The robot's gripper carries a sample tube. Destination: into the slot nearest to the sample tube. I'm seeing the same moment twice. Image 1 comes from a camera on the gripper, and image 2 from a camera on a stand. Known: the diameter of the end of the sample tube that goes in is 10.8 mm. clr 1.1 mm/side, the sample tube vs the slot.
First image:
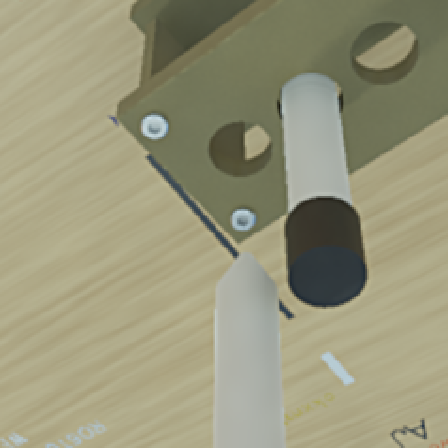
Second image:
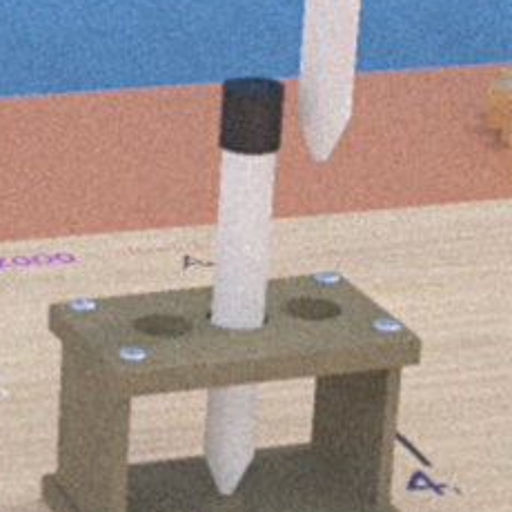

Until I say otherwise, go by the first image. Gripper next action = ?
It's lined up and straight, so push it straight in.
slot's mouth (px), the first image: (240, 149)
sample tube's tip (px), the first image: (245, 258)
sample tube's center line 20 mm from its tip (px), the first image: (247, 333)
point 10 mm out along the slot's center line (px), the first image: (240, 178)
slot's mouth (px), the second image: (311, 308)
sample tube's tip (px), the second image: (320, 158)
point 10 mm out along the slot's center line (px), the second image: (315, 266)
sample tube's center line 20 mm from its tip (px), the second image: (327, 69)
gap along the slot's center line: 34.8 mm
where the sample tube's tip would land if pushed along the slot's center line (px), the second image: (308, 308)
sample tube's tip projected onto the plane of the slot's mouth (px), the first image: (244, 149)
